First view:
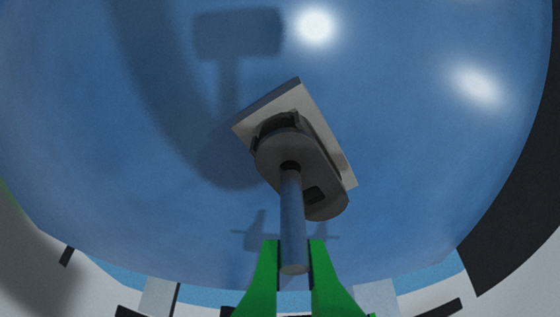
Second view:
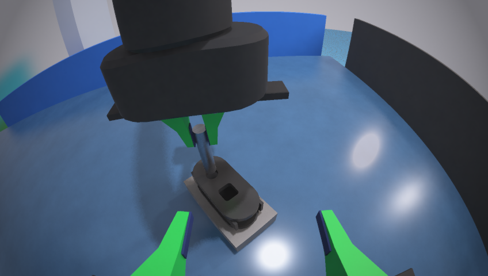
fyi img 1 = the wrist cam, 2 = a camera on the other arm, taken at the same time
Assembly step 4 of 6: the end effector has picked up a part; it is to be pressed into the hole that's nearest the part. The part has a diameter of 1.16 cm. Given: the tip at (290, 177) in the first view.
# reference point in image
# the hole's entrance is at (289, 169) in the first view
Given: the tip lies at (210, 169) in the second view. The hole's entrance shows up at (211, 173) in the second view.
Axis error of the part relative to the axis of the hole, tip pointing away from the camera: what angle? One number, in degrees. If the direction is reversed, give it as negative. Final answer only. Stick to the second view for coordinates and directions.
0
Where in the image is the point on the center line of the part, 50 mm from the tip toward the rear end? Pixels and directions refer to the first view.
(294, 258)
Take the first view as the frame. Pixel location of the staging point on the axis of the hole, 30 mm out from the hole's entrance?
(292, 207)
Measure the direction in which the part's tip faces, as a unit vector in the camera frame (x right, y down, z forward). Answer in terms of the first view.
[0.00, -0.58, 0.81]
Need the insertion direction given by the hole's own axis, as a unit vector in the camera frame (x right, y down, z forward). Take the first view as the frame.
[0.00, -0.58, 0.82]
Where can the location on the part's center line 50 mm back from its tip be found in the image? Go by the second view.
(200, 133)
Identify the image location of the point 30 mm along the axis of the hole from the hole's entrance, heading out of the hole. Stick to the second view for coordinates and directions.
(206, 155)
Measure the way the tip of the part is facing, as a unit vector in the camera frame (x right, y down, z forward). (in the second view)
[0.03, 0.71, 0.71]
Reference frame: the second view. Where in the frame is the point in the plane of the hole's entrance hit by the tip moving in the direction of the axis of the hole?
(211, 173)
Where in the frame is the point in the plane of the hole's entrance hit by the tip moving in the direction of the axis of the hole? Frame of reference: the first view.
(289, 169)
